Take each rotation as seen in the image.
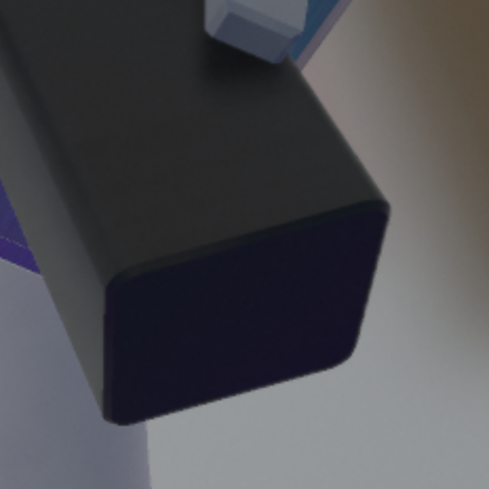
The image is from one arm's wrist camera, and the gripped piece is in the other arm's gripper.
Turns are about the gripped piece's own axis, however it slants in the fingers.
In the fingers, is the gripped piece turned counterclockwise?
yes
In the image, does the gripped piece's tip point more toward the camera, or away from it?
toward
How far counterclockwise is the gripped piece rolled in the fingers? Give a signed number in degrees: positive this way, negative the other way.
27
